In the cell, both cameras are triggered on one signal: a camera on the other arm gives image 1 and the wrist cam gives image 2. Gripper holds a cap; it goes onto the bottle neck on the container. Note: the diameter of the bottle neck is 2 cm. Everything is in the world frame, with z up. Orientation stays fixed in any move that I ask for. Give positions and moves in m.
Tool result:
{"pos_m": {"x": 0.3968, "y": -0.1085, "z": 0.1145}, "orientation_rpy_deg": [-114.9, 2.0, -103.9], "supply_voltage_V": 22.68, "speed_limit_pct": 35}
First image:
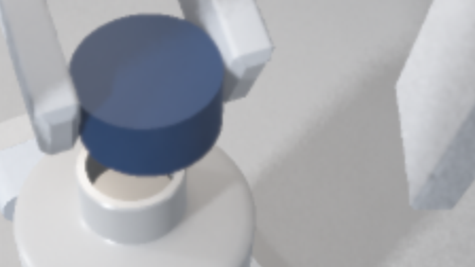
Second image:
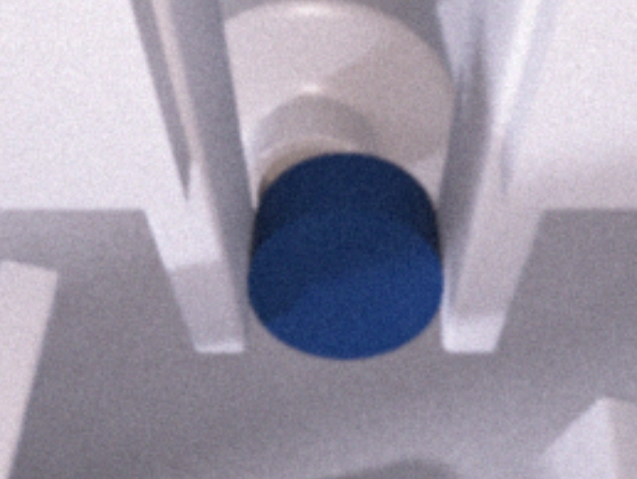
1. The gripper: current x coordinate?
0.3968
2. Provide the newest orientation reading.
[-114.9, 2.0, -103.9]
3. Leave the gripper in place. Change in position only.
{"x": 0.0000, "y": 0.0000, "z": 0.0000}
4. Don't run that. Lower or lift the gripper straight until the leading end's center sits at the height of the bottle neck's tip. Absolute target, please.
{"x": 0.3968, "y": -0.1085, "z": 0.1052}
